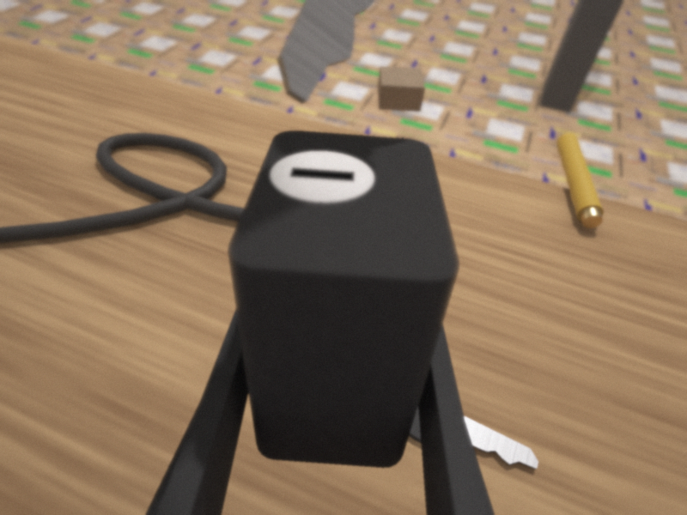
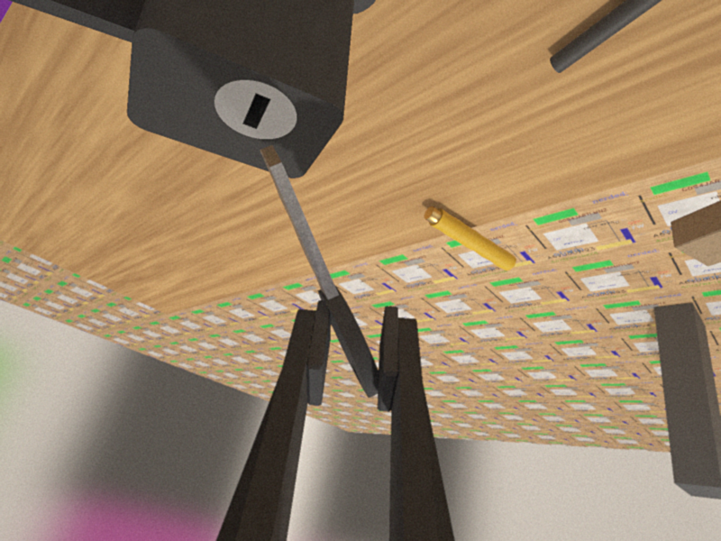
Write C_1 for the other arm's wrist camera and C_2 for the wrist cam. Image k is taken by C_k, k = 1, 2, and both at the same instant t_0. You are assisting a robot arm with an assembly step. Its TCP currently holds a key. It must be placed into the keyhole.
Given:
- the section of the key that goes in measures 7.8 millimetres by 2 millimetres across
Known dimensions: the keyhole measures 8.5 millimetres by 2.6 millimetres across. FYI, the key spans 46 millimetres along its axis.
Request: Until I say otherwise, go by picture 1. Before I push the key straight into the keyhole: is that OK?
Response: Not yet. Swing the key's rear end 24° left and 41° towards the camera, pivoting on its tip. Twist it 19° clockwise, as seen from its rear end. Shift the key 0.003 m right and 0.002 m towards the camera. Then guide it straight in.
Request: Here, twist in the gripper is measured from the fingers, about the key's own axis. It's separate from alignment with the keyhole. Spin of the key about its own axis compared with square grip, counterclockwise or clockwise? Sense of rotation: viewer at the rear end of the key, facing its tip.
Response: Clockwise
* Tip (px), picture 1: [296, 97]
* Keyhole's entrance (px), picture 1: [322, 174]
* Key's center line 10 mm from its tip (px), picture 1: [329, 26]
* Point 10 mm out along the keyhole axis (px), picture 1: [324, 99]
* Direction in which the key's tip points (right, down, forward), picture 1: [-0.41, 0.91, -0.06]
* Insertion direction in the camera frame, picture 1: [-0.06, 0.77, 0.63]
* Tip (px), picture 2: [266, 147]
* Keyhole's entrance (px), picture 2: [256, 111]
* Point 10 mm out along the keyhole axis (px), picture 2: [247, 159]
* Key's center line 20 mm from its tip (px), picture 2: [315, 261]
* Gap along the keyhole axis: 0.009 m
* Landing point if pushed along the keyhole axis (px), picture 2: [273, 102]
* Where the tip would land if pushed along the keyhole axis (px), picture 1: [297, 165]
